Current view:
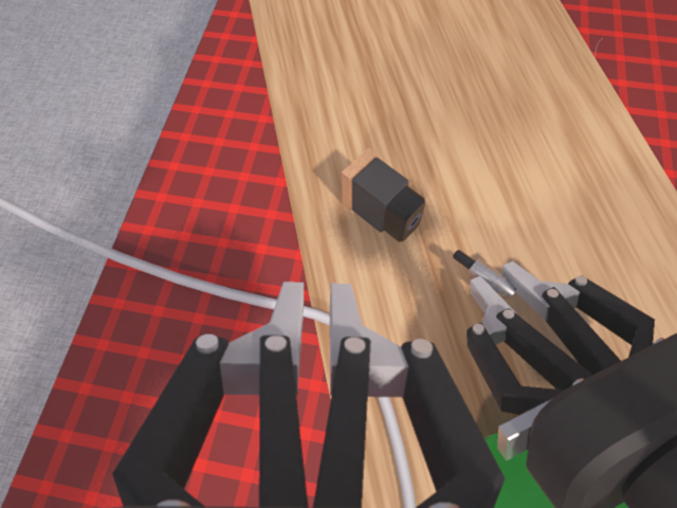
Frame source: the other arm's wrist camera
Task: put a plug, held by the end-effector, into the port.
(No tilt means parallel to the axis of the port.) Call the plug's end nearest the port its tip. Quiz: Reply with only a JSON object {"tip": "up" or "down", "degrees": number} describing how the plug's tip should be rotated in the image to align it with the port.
{"tip": "up", "degrees": 2}
